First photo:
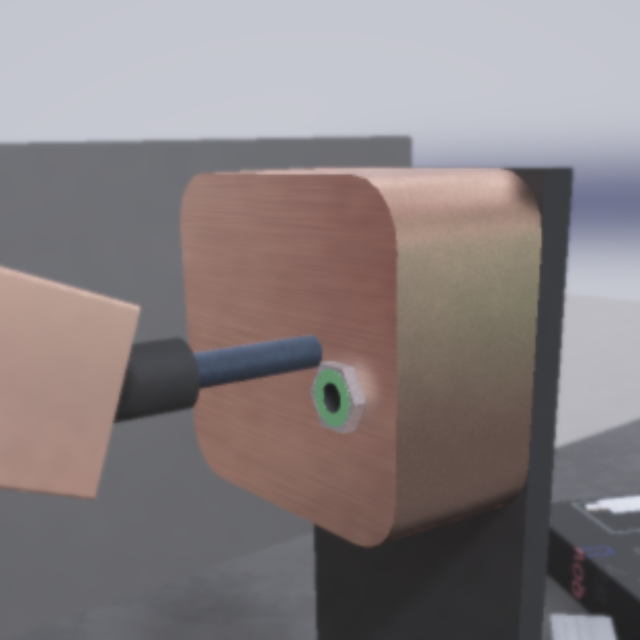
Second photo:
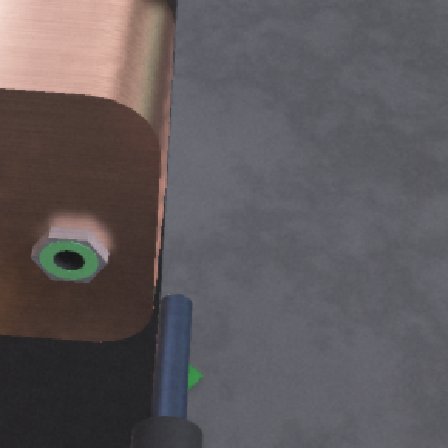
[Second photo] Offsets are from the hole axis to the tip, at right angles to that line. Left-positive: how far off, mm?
-14.6 mm

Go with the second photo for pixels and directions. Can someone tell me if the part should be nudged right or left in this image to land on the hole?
It should be nudged left.

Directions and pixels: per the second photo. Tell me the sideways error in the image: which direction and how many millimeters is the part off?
Right, 14.6 mm

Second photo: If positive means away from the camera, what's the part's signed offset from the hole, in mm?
-11.9 mm
